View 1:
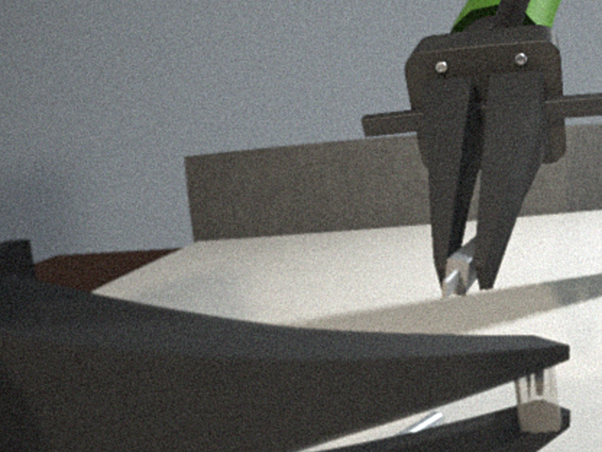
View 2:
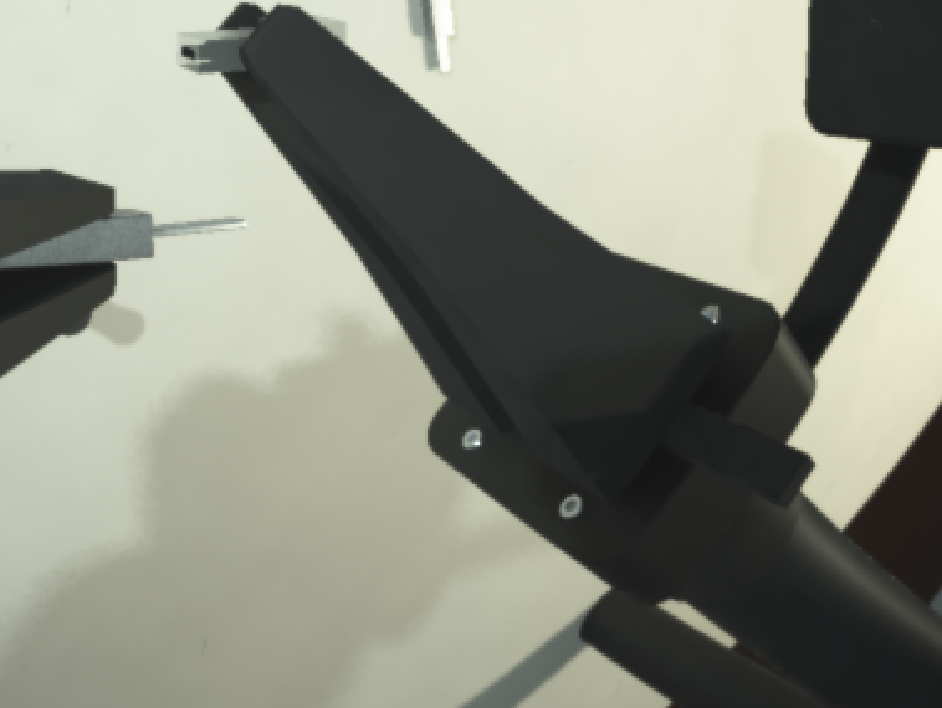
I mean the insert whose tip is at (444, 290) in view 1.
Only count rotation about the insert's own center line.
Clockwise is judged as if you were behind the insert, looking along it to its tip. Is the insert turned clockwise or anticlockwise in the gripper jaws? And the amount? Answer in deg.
Anticlockwise, 14°

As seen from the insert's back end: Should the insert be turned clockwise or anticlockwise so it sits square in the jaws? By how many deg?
Clockwise, 14°

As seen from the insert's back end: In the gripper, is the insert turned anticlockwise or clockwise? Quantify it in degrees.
Anticlockwise, 14°
